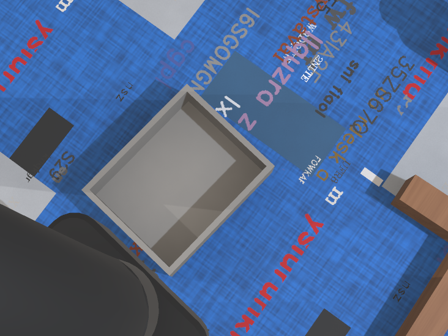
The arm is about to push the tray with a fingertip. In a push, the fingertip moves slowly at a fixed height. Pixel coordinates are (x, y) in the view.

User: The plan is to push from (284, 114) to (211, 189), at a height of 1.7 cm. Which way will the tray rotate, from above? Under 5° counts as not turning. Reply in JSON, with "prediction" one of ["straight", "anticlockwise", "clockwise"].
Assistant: {"prediction": "clockwise"}
